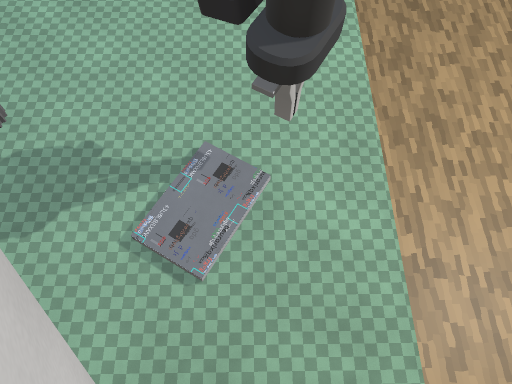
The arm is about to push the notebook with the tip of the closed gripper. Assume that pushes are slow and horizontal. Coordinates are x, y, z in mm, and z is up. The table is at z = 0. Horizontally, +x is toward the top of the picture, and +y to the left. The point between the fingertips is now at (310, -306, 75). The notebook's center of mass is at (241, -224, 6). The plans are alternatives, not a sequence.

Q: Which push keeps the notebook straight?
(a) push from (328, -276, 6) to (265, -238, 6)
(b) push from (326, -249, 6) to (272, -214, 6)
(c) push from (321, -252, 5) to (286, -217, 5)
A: (a)

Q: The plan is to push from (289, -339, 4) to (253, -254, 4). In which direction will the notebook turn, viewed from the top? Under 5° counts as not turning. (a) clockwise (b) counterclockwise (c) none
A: b

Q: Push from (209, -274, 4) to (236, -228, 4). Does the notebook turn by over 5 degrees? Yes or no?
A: No

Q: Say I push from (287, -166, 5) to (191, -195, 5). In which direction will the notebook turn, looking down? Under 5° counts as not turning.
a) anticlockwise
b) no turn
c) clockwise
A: a

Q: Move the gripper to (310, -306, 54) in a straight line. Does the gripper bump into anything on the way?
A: No.

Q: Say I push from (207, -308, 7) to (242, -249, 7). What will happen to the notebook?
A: It slides, and turns counterclockwise by about 5° (seen from above).
